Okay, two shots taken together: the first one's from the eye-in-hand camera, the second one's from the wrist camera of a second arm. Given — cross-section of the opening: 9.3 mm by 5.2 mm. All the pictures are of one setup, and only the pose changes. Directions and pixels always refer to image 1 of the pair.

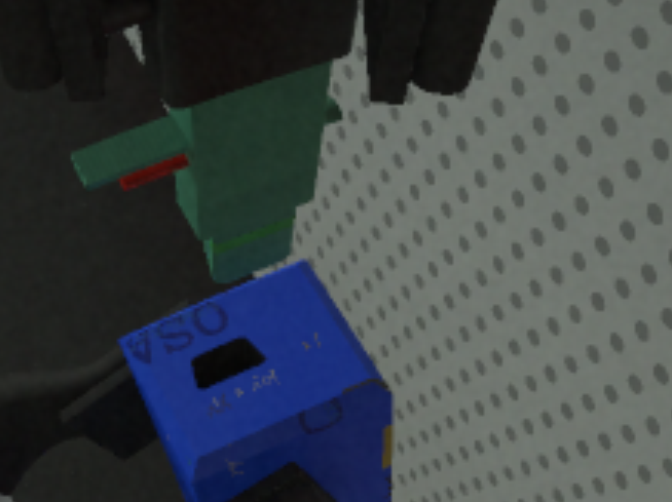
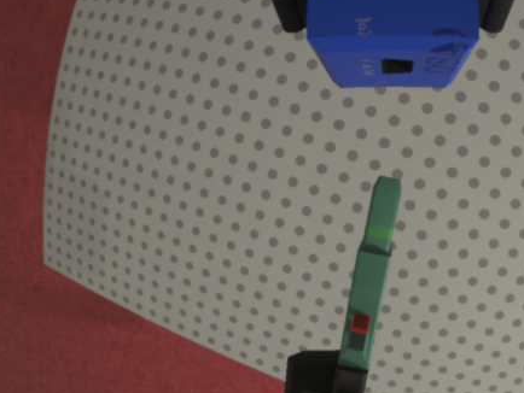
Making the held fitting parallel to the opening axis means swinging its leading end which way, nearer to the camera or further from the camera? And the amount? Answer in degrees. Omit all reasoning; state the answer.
Nearer, 10 degrees
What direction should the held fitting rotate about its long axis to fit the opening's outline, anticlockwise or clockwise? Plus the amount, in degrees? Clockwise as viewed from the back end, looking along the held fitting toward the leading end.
0 degrees
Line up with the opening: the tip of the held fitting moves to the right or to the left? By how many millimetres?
Left, 4.8 mm
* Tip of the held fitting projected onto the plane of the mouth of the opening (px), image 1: [263, 353]

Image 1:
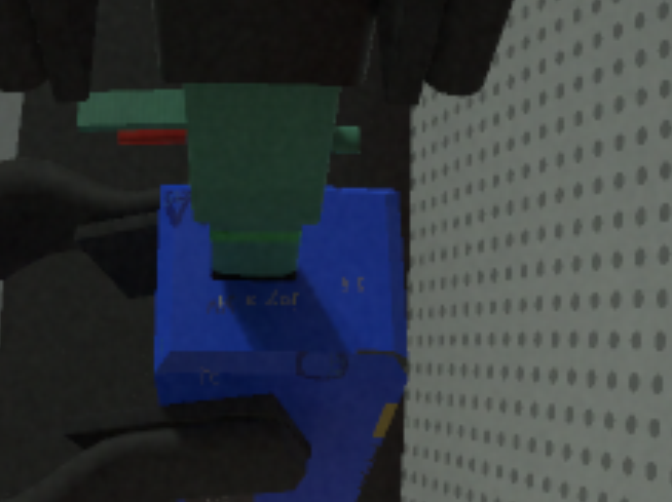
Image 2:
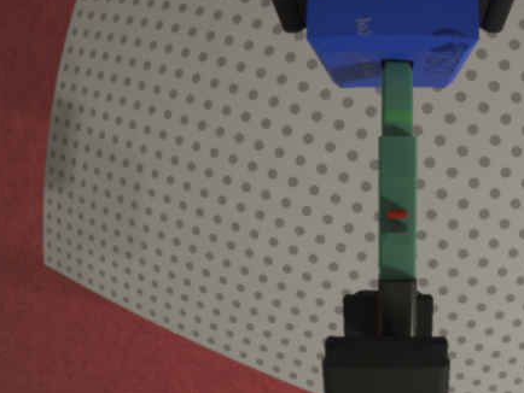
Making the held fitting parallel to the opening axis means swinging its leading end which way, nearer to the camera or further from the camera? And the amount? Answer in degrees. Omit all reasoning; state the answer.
0 degrees
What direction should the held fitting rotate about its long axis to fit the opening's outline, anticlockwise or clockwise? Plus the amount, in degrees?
0 degrees
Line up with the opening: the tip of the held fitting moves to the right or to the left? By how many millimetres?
0.0 mm
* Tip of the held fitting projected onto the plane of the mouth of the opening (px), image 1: [253, 260]

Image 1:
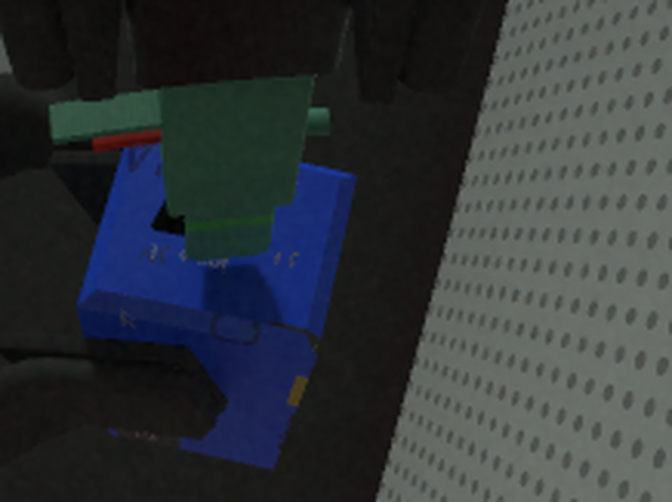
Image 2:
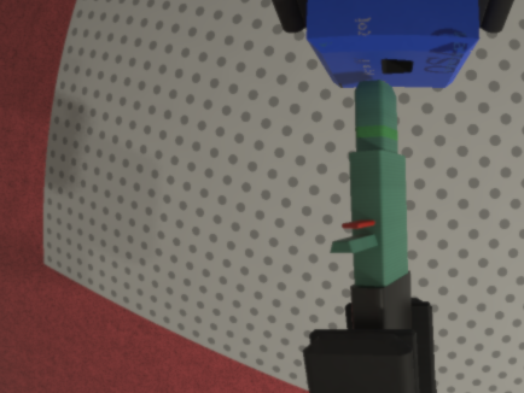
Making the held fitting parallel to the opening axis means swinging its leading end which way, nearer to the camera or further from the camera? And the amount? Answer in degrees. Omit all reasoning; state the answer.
Further, 2 degrees
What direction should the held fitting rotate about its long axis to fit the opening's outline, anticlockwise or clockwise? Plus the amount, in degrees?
Clockwise, 20 degrees
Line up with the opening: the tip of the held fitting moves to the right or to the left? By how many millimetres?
Left, 3.4 mm
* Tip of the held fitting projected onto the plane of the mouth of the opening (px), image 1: [224, 251]
